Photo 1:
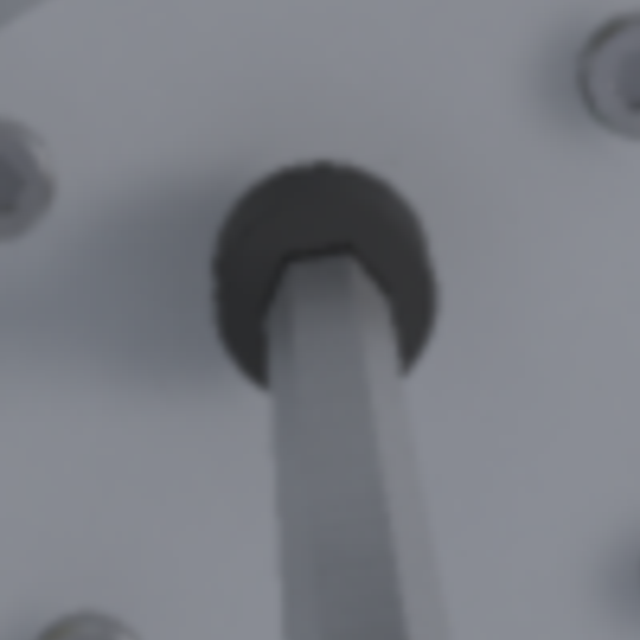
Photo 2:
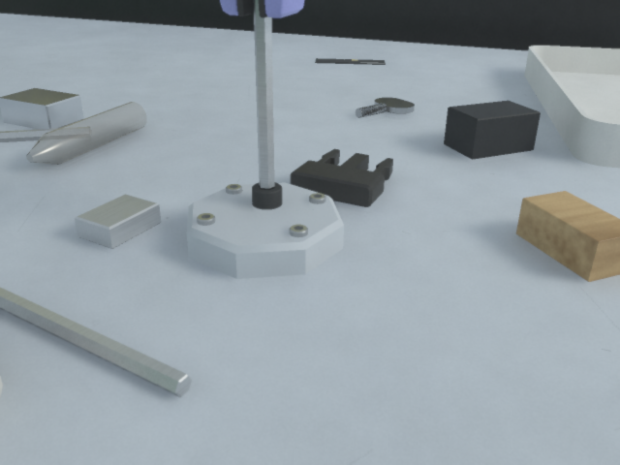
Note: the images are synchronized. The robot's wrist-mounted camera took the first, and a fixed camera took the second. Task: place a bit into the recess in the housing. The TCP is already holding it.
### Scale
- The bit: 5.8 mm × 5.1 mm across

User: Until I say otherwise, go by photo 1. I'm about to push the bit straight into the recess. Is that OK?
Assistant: Yes. It's lined up and straight, so push it straight in.
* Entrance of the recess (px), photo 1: (325, 304)
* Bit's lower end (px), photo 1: (326, 306)
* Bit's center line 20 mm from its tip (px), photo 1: (343, 447)
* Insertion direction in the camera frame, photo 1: [0.03, -0.30, 0.95]
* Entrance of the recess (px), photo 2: (266, 186)
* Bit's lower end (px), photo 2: (266, 186)
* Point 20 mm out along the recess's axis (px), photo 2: (265, 132)
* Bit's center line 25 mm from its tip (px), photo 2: (265, 118)
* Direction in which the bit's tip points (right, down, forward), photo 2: [-0.01, 0.89, 0.45]
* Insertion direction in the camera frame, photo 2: [-0.02, 0.90, 0.44]
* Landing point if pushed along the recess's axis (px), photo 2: (266, 186)
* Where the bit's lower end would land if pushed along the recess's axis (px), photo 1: (326, 305)

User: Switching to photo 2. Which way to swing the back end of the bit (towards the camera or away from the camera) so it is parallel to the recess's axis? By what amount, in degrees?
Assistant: 0 deg
